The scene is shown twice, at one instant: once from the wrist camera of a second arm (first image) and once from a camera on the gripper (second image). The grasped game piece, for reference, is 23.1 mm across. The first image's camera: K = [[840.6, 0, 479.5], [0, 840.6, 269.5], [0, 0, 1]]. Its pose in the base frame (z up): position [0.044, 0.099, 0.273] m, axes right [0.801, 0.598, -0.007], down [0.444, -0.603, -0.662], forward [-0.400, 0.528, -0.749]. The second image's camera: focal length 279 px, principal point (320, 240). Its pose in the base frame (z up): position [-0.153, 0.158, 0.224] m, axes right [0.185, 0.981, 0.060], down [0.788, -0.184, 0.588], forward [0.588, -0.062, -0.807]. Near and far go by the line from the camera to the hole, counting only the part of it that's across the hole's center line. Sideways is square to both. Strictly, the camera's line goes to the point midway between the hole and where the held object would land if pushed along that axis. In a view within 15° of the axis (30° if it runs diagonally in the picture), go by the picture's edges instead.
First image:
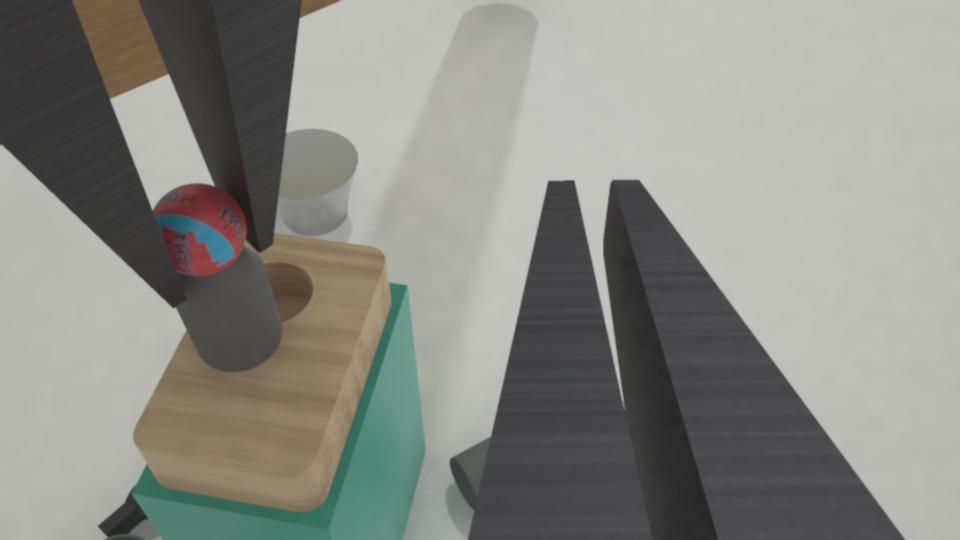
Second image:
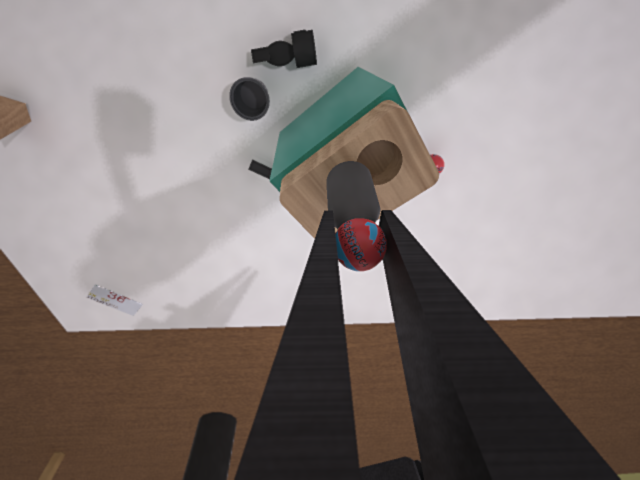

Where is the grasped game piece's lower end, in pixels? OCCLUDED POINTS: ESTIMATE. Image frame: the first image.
(239, 334)
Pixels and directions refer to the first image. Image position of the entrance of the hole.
(271, 292)
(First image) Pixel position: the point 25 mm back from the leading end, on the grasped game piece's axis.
(219, 283)
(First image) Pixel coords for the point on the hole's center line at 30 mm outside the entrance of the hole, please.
(249, 217)
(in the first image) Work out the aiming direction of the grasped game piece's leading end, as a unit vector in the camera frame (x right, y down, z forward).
[-0.04, 0.57, 0.82]
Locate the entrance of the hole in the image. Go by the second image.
(379, 163)
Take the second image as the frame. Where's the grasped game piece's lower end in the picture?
(348, 181)
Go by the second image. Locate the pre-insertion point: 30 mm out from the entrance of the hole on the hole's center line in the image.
(395, 190)
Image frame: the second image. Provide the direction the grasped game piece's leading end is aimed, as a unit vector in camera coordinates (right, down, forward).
[-0.01, -0.68, 0.73]
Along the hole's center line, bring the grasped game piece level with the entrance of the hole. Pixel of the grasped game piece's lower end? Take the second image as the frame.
(348, 179)
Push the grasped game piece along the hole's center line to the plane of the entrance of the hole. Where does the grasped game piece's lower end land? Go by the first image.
(240, 339)
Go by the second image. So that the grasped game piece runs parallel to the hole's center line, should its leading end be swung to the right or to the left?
left
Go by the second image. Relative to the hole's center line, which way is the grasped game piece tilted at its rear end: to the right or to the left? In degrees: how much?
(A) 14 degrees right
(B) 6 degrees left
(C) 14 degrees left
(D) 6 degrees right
B
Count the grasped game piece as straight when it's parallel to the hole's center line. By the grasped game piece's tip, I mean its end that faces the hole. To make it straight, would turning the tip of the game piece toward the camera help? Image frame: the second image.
No
